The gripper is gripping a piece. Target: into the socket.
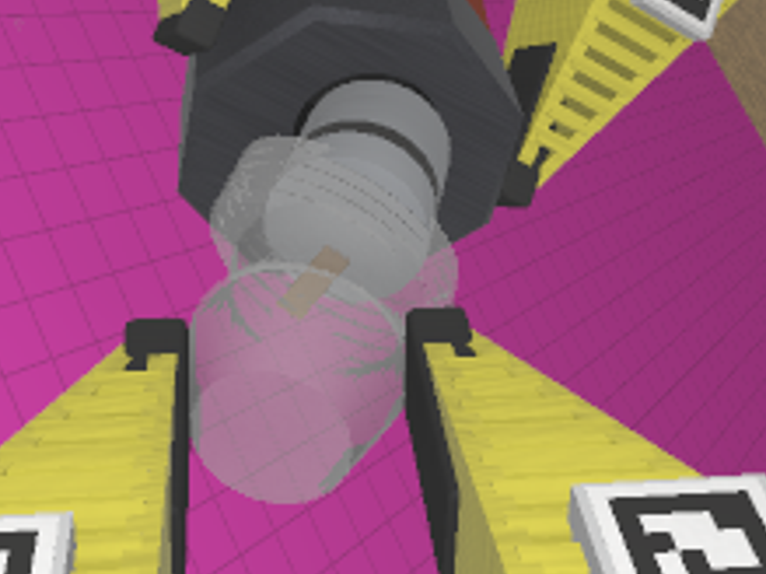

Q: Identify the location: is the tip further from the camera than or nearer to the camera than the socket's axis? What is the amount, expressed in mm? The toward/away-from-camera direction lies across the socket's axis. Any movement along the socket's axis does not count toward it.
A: 1 mm nearer

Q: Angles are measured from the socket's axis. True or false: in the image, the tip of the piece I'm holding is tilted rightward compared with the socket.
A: True

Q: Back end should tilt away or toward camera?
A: away

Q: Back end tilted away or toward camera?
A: toward

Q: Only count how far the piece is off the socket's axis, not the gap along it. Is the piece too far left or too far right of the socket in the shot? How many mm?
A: Right, 2 mm

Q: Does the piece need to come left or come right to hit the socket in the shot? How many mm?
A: Left, 2 mm

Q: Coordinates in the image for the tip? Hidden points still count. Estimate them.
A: x=377, y=144

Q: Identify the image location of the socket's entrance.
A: x=366, y=135

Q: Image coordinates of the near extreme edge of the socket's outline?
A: x=355, y=74

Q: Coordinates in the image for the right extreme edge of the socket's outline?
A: x=439, y=122

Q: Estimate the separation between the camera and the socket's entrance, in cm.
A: 20.8 cm

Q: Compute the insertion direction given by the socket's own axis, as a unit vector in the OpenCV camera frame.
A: [-0.09, -0.54, 0.84]

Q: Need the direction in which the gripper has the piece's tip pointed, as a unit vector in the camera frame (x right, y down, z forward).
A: [0.18, -0.40, 0.90]

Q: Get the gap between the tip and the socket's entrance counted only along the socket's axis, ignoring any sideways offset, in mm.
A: 4

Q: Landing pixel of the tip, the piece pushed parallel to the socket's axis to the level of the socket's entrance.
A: x=374, y=129
